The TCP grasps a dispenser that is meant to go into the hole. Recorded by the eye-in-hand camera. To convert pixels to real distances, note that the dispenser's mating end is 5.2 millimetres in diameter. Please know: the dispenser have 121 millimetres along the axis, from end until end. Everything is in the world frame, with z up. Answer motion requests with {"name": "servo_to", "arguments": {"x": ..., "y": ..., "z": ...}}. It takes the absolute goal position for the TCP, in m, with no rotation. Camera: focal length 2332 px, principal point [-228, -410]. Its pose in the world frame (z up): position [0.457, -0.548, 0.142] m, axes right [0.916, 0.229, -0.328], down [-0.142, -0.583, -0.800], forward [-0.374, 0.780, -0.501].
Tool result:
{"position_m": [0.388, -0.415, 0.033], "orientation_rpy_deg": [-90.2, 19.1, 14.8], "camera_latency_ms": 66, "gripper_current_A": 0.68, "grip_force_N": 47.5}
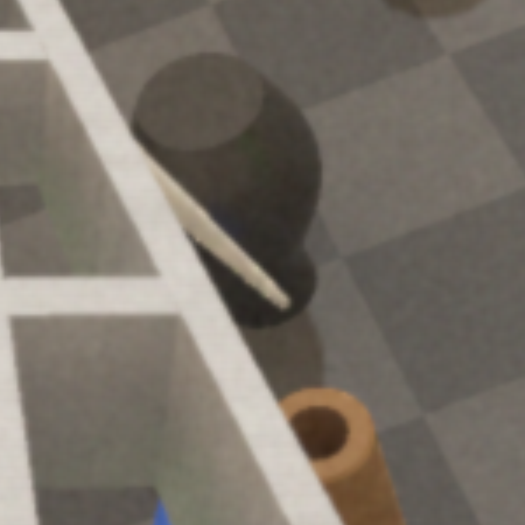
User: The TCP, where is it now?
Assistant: [0.388, -0.415, 0.033]
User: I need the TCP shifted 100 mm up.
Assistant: {"name": "servo_to", "arguments": {"x": 0.388, "y": -0.415, "z": 0.133}}
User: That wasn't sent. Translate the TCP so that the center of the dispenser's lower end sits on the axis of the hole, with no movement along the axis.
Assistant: {"name": "servo_to", "arguments": {"x": 0.387, "y": -0.416, "z": 0.033}}
